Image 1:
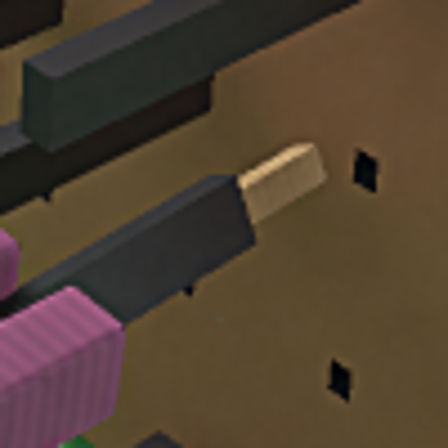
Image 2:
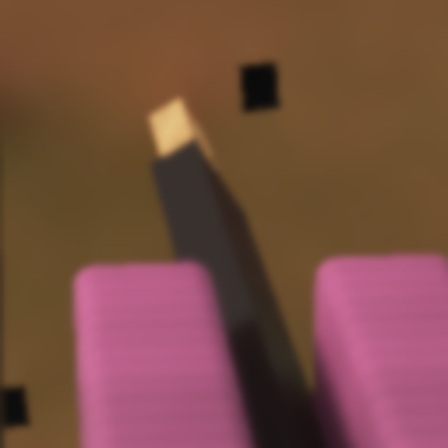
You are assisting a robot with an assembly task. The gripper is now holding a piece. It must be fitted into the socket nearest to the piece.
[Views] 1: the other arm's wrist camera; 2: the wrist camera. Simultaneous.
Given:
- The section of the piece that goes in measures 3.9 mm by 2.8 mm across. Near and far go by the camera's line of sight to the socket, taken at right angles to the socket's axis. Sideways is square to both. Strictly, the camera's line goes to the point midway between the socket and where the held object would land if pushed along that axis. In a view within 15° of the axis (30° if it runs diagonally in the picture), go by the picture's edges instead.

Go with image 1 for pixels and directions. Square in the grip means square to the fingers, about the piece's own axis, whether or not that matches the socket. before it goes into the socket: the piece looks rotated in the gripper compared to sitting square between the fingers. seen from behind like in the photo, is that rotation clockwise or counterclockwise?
counterclockwise
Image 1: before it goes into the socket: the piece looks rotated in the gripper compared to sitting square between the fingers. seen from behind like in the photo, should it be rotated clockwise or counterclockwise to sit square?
clockwise
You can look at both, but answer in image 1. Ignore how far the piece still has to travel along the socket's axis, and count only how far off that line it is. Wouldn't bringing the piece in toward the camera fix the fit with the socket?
Yes
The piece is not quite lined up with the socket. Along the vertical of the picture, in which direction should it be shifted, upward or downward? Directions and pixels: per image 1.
Downward
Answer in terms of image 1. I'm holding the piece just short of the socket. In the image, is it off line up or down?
up
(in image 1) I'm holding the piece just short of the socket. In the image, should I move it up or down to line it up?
down
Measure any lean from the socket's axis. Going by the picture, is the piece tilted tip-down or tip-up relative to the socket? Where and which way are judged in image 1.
tip-up
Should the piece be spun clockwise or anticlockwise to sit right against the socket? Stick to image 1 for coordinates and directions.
clockwise
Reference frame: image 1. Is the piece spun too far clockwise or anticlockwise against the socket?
anticlockwise
